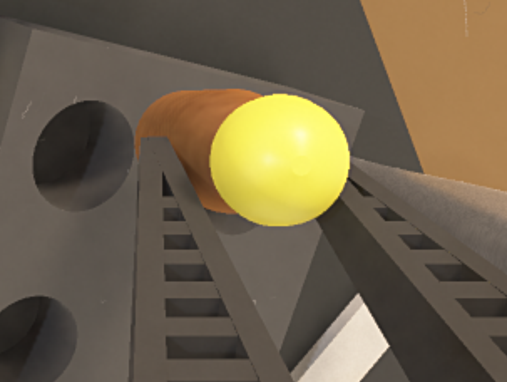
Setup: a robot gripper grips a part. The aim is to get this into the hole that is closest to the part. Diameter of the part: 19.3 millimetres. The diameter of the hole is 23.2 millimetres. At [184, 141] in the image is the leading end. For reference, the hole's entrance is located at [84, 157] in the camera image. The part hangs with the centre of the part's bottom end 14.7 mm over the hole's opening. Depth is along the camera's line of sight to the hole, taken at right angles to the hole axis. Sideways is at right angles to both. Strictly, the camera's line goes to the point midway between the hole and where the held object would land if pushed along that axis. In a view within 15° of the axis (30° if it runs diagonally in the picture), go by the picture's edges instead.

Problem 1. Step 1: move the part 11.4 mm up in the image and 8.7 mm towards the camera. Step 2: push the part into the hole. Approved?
Not yet. That move goes the wrong way. Tilt the part's tail end 26° away from the camera, pivoting on its leading end. Shift the part 11.4 mm down in the image and 8.7 mm towards the camera. Then push it straight in.
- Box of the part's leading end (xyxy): [137, 93, 232, 189]
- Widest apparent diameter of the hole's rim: 116 px
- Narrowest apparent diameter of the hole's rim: 96 px
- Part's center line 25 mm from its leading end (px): [220, 148]
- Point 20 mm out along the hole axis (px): [138, 188]
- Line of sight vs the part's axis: 13°
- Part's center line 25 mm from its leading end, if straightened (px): [273, 181]
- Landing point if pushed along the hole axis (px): [142, 122]
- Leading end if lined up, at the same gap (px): [123, 179]
